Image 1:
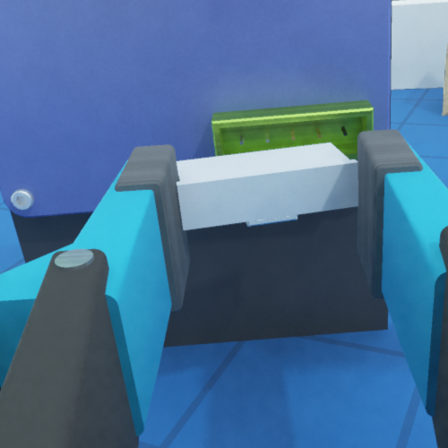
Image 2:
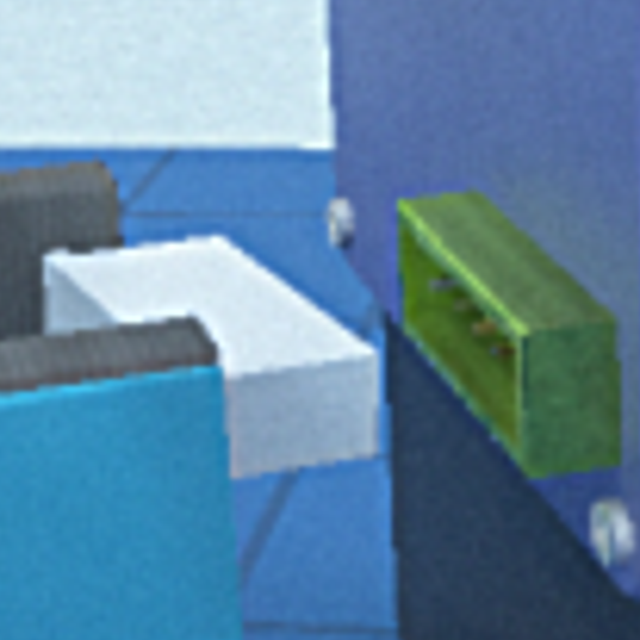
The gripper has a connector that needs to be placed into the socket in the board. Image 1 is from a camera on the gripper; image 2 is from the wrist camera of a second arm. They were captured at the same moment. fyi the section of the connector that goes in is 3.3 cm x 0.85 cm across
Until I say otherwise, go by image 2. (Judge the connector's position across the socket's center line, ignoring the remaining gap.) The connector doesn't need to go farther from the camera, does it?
No, it doesn't.
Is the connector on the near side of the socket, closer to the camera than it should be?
No
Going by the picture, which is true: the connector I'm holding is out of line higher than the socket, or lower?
higher
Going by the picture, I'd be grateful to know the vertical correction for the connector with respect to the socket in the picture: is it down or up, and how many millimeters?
Down, 1.0 mm
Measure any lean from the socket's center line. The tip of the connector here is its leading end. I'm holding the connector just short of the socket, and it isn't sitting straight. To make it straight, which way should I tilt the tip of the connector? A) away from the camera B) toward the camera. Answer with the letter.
B
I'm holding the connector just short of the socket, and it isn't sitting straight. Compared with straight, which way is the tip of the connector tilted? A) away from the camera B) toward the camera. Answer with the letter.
A
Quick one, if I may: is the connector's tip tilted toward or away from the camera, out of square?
Away
